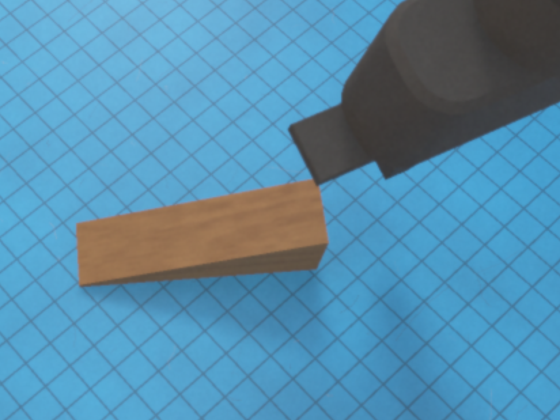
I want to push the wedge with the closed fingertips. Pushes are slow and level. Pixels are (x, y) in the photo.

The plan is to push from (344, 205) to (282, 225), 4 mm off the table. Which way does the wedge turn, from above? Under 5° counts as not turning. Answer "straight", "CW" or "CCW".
straight
